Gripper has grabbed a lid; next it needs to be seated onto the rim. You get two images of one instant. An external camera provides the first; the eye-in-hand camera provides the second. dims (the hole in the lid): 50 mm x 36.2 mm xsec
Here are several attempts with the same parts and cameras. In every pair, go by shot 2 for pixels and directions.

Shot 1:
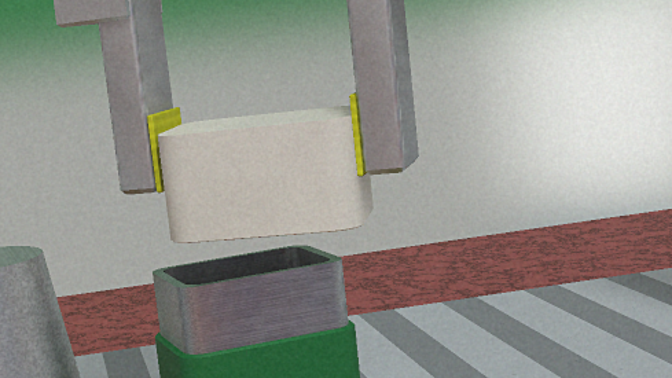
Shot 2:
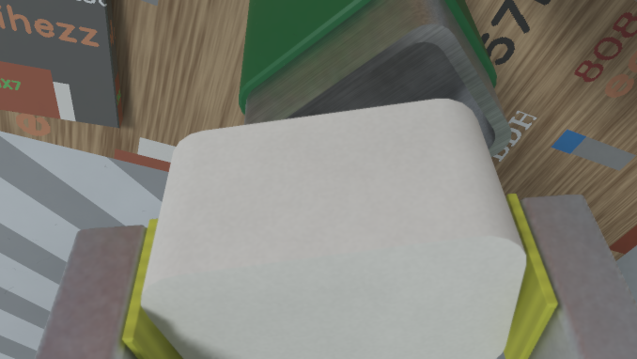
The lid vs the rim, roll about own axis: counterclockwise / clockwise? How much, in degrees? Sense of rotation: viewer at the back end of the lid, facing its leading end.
30° clockwise

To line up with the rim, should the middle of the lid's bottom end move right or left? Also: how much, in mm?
9.3 mm right

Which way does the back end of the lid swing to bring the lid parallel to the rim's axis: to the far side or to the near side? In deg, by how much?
0°

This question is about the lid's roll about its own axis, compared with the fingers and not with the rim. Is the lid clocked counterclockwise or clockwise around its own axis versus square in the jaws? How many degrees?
5° counterclockwise

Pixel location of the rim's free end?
(376, 149)

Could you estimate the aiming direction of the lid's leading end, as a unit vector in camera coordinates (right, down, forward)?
[-0.09, -0.78, 0.62]

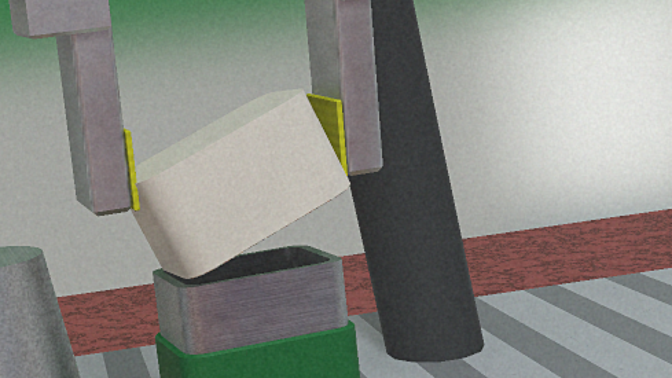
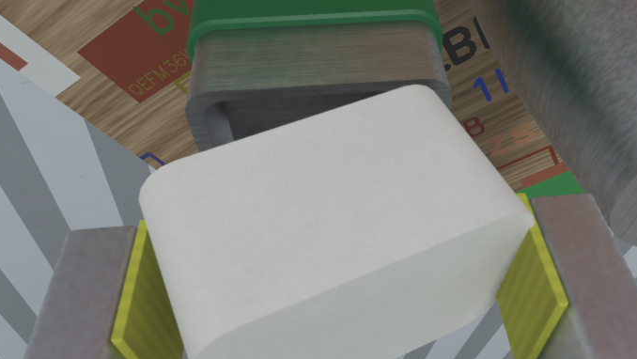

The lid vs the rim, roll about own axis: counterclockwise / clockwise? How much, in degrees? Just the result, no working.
0°

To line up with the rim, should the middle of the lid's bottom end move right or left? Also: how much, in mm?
4.1 mm right

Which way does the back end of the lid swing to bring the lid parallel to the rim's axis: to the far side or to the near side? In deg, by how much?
2° to the near side

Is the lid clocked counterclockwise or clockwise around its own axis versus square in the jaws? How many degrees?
1° clockwise

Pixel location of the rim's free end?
(325, 157)

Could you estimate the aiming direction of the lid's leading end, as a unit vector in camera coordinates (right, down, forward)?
[-0.43, -0.77, 0.46]

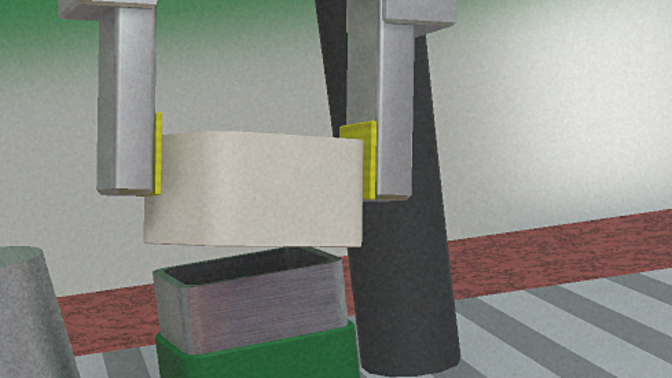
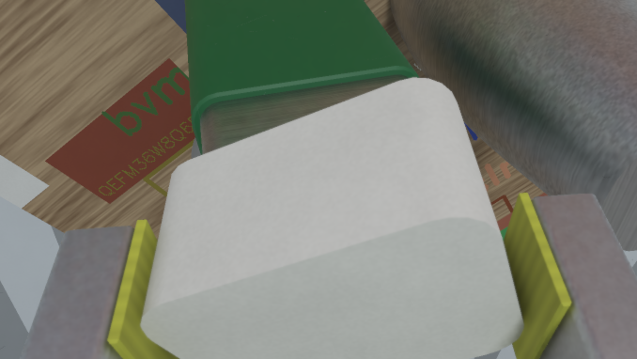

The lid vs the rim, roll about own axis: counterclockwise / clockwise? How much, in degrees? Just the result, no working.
20° counterclockwise

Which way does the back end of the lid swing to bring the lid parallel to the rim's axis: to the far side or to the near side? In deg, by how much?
4° to the near side

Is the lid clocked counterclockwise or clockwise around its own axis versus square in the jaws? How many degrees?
20° counterclockwise

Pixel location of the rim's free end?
(334, 204)

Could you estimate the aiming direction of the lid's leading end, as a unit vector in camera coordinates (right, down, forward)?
[-0.09, -0.79, 0.61]
